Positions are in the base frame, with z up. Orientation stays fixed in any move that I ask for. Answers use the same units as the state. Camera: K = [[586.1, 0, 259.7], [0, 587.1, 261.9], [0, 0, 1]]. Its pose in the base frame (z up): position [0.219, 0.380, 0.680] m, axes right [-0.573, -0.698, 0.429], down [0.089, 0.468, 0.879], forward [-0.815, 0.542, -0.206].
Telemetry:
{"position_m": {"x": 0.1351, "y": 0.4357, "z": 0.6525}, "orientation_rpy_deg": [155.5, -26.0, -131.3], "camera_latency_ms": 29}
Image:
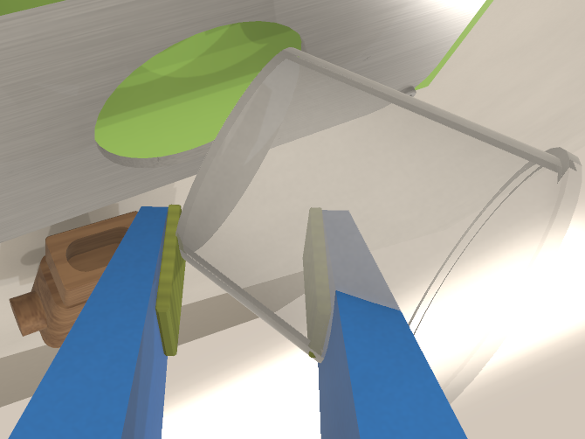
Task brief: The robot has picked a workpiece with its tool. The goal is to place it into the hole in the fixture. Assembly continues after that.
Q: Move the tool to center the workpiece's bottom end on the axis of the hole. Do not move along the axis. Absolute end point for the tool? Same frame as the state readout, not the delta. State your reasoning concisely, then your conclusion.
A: Now at {"x": 0.1351, "y": 0.4357, "z": 0.6525}
Move by {"x": -0.0024, "y": 0.0029, "z": 0.0000}
x: 0.1351 - 0.0024 = 0.1327
y: 0.4357 + 0.0029 = 0.4386
z: 0.6525 + 0.0000 = 0.6525
Final answer: {"x": 0.1327, "y": 0.4386, "z": 0.6525}
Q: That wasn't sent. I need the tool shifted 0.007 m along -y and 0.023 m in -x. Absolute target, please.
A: {"x": 0.1121, "y": 0.4287, "z": 0.6525}
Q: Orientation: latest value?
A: [155.5, -26.0, -131.3]
